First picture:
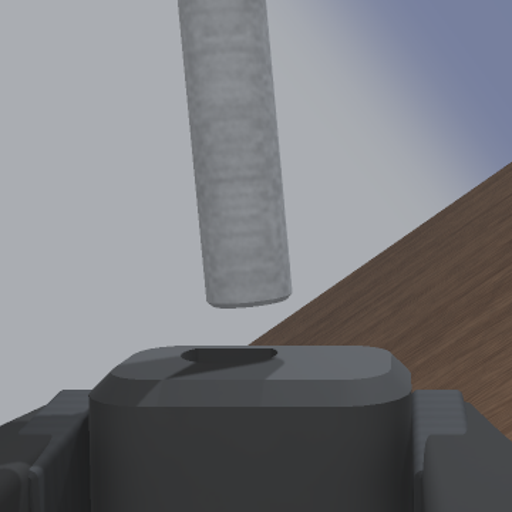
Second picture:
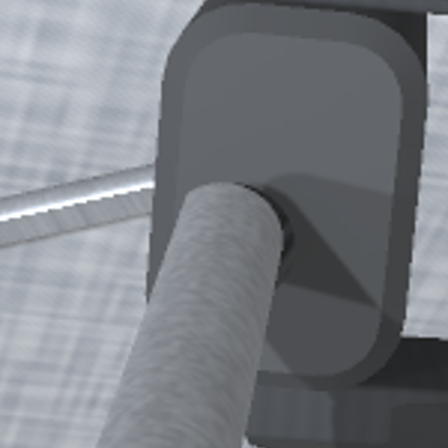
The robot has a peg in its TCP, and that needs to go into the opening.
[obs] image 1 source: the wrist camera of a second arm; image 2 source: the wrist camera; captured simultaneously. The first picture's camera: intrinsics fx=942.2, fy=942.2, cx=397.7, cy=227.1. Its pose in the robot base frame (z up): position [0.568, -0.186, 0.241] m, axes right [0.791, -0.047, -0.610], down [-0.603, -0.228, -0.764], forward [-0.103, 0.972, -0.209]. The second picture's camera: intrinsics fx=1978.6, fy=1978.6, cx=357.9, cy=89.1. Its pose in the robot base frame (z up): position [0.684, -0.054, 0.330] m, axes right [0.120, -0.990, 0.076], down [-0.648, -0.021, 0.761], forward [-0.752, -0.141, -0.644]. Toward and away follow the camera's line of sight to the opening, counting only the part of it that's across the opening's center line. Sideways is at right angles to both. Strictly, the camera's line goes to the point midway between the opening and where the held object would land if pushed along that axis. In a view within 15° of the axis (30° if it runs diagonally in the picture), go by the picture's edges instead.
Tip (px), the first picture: (250, 301)
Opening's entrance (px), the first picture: (229, 353)
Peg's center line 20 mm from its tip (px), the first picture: (235, 148)
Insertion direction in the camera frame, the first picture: [0.00, 1.00, 0.06]
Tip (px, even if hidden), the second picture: (224, 236)
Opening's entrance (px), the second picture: (231, 245)
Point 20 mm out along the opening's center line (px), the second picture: (208, 306)
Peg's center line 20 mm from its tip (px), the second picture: (200, 318)
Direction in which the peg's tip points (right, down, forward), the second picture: [0.03, -0.27, 0.96]
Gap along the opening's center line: 0.0068 m
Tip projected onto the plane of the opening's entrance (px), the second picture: (231, 218)
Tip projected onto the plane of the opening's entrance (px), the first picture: (250, 353)

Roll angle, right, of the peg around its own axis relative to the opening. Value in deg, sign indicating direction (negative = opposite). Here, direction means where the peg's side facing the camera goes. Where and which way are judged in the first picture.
7

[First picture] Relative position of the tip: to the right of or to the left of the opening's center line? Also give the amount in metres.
0.0027 m right

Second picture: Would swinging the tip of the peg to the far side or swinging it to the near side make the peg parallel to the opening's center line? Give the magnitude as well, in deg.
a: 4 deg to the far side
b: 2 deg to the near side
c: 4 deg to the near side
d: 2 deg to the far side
a

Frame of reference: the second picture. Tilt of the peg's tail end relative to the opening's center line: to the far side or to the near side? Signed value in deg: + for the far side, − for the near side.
4
